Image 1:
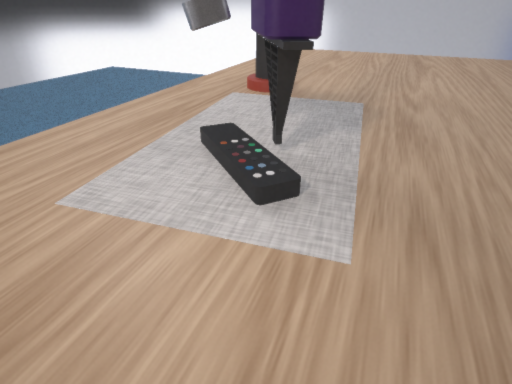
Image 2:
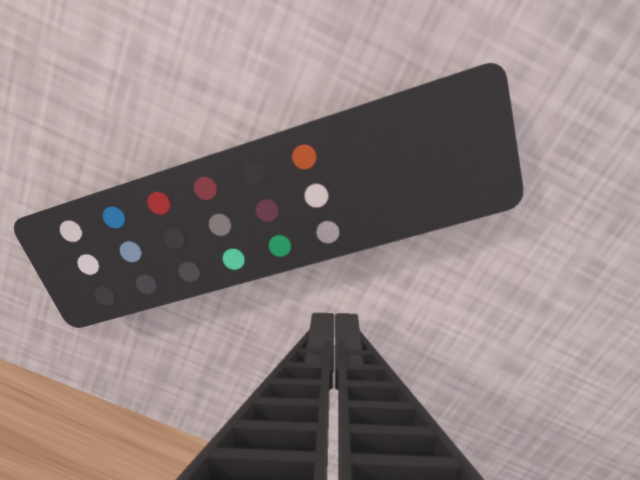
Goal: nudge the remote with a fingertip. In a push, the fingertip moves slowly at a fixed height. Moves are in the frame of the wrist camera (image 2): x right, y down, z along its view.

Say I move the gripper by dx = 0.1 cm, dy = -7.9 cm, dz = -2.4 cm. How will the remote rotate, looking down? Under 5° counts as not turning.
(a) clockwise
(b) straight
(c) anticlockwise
c
